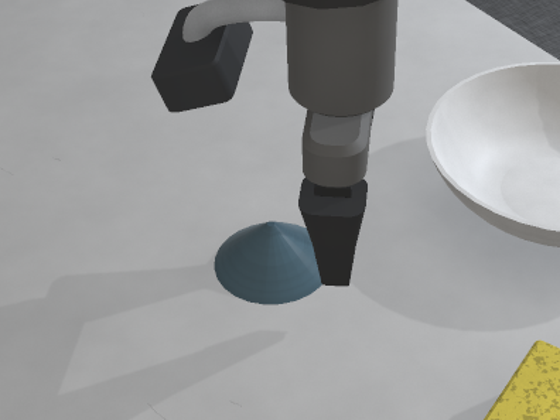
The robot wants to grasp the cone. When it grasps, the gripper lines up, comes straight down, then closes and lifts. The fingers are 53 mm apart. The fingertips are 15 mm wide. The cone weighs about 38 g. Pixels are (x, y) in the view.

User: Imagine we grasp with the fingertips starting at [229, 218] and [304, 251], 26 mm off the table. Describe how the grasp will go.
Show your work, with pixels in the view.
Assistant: Way in: clear.
The fingers overlap it by 5 mm from their tips.
They meet a corner or a slope.
That's too steep for friction to hold.
Answer: It slips out of the fingers as they lift.
